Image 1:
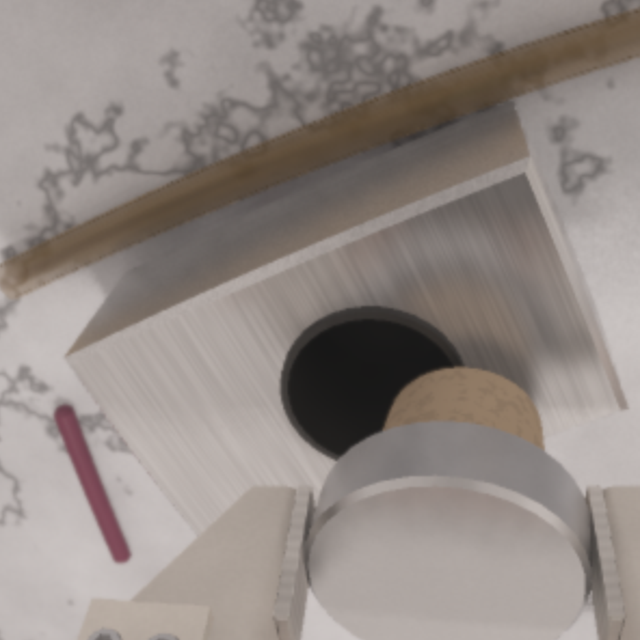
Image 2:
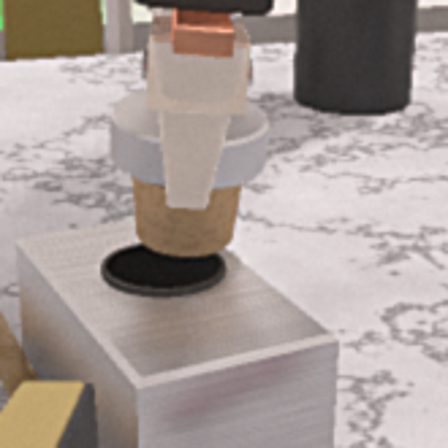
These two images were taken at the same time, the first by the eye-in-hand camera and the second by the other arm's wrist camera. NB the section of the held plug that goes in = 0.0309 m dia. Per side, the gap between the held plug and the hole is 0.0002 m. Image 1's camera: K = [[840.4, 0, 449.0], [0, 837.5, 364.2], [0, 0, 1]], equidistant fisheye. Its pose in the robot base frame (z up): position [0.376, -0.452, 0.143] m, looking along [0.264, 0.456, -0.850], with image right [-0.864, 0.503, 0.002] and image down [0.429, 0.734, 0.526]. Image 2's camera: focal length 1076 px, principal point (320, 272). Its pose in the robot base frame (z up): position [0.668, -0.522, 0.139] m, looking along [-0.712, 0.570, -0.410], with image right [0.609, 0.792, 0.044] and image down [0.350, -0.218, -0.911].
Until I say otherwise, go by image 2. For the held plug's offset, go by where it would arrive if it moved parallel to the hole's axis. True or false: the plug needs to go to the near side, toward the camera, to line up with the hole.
True
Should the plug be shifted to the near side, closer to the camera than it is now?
Yes
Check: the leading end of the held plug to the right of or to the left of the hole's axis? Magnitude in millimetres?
6.0 mm right
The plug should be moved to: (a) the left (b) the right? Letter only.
a
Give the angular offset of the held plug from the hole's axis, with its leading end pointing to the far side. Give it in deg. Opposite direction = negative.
5
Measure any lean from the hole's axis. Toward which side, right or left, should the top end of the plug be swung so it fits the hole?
left
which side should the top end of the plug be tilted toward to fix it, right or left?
left
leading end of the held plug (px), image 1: (465, 430)
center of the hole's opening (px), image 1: (373, 395)
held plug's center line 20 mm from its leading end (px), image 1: (455, 507)
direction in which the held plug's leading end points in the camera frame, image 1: [0.09, -0.57, 0.82]
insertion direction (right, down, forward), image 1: [0.00, -0.53, 0.85]
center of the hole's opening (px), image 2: (163, 264)
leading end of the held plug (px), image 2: (184, 233)
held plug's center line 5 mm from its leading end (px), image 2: (185, 217)
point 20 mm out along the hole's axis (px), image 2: (162, 196)
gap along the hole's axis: 2.6 mm
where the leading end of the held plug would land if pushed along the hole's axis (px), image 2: (184, 241)
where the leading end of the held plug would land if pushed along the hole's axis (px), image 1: (464, 422)
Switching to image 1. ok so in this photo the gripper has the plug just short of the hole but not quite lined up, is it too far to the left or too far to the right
too far to the right
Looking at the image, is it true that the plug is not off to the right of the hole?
No
